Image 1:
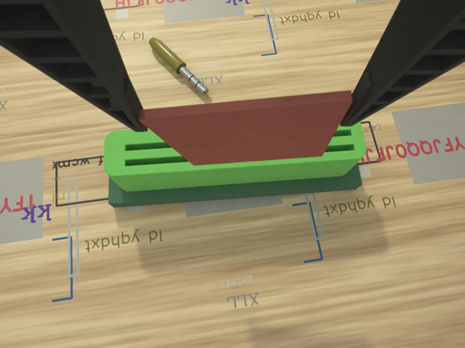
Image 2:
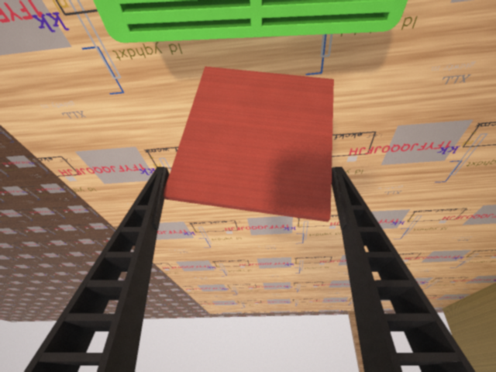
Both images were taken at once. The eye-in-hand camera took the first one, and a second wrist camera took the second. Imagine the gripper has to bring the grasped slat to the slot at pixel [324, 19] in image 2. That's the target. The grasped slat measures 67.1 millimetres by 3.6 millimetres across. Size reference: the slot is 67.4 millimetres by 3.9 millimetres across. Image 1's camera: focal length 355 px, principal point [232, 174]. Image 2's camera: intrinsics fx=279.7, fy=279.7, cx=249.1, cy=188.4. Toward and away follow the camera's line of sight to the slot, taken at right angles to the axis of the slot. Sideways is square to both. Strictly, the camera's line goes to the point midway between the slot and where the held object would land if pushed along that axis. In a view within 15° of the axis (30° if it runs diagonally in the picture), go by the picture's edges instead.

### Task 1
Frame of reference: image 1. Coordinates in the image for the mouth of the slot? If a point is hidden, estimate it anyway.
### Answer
[300, 150]

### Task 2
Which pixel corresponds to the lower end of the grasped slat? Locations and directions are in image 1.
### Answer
[256, 158]

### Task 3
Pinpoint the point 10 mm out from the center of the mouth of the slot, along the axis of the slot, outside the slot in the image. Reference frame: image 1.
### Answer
[304, 144]

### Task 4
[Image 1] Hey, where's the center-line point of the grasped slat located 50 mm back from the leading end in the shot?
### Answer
[248, 130]

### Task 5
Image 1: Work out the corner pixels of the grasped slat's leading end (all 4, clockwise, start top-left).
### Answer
[193, 159], [321, 149], [322, 156], [193, 165]

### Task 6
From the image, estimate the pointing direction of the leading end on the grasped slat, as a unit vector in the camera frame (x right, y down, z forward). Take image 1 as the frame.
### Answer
[0.13, 0.17, 0.98]

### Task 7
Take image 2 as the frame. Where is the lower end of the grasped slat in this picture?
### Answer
[268, 75]

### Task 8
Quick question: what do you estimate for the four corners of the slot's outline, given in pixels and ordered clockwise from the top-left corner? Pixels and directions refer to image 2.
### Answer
[261, 18], [389, 12], [386, 20], [262, 26]

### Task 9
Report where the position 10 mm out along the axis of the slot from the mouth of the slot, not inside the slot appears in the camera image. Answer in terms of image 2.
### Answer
[327, 28]

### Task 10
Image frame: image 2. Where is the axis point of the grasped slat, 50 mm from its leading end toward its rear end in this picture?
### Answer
[254, 153]

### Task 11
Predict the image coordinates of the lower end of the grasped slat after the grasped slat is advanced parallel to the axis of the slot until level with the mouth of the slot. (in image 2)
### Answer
[266, 46]

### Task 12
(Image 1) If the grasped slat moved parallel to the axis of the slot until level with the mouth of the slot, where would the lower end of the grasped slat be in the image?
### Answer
[252, 174]

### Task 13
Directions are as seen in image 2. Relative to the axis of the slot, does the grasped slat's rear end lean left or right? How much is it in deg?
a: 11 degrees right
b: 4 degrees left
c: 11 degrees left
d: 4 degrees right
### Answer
c

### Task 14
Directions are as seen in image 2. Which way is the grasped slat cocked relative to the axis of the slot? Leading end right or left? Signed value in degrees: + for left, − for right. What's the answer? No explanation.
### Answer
-11

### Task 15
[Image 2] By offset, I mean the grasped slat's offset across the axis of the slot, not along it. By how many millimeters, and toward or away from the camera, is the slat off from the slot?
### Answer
4.5 mm away from the camera.

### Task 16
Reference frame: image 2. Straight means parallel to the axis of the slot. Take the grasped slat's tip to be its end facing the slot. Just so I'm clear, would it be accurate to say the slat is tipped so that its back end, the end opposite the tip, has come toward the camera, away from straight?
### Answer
No

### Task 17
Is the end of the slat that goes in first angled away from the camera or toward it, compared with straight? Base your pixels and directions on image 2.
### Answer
toward

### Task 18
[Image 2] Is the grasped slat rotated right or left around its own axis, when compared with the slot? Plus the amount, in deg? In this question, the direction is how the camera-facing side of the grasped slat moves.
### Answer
Right, 2 degrees

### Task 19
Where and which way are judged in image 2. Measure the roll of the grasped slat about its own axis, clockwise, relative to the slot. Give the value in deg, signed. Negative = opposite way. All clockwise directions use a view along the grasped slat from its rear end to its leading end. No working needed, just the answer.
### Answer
2

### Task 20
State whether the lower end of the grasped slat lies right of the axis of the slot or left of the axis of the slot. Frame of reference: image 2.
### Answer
Left
